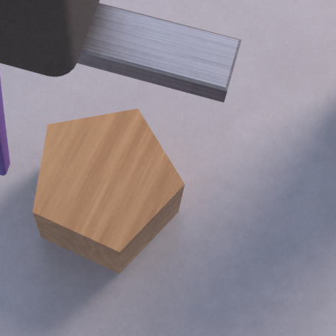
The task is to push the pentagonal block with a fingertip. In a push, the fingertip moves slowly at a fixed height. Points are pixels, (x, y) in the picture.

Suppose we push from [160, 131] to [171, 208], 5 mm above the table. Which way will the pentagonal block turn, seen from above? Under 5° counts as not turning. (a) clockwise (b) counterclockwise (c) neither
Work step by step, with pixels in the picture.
In the picture, it goes mostly down.
The center of mass is at [105, 189]. Projected to the push's height, it's at [105, 199].
The push's line passes right of the center of mass.
Pushing down, right of the center of mass, turns it clockwise.
Answer: a
